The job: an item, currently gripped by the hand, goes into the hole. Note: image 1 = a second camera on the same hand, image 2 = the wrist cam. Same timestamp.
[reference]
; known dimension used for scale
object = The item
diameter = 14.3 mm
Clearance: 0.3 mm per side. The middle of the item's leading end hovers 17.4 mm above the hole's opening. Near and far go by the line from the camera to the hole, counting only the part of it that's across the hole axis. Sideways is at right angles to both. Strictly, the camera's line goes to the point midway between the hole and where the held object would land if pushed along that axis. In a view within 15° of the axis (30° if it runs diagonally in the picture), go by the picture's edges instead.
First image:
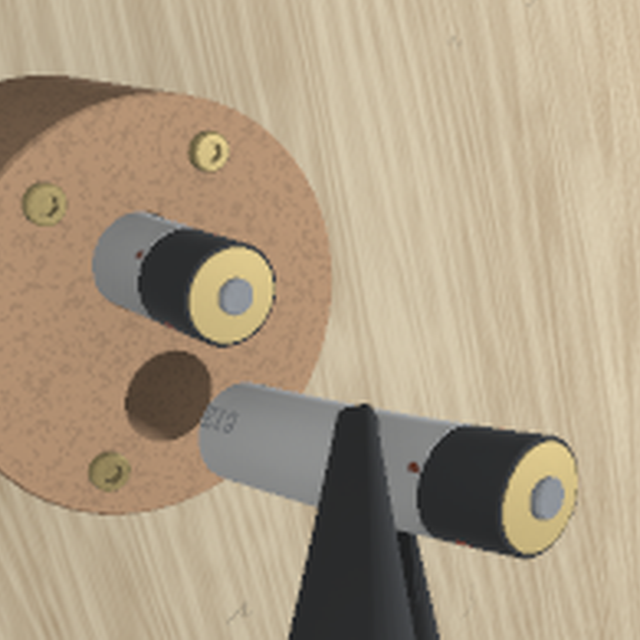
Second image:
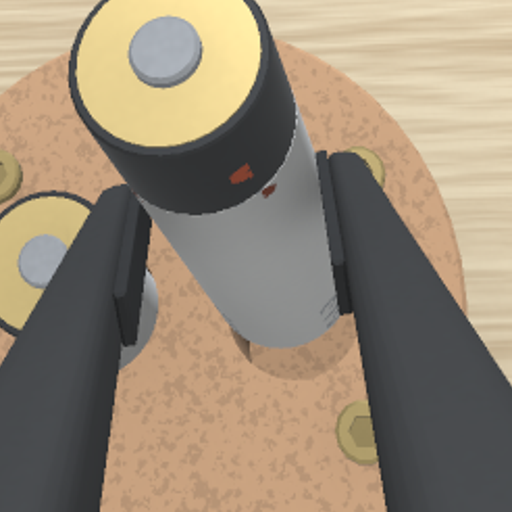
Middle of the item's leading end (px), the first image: [239, 430]
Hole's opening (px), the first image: [169, 396]
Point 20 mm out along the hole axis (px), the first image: [250, 436]
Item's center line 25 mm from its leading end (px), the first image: [372, 464]
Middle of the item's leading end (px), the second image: [282, 274]
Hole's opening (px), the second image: [294, 307]
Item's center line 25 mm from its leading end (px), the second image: [236, 185]
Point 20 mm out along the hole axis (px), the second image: [281, 270]
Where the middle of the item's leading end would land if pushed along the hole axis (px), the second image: [293, 306]
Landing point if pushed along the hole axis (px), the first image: [170, 396]

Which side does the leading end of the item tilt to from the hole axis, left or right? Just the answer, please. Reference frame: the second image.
Right

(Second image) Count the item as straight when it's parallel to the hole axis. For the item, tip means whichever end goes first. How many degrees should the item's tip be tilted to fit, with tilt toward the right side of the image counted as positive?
-5°

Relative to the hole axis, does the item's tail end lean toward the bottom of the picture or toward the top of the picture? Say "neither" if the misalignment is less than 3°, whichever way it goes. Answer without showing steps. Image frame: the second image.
Up

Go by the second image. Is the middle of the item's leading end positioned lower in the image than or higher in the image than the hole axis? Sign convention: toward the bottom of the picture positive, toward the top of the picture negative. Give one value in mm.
-0.1
